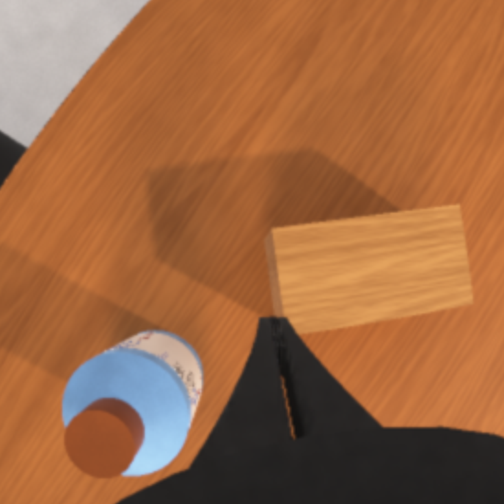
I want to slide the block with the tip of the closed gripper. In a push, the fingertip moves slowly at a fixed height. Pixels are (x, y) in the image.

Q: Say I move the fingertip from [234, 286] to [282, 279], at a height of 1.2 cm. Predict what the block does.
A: It slides along with almost no turn.
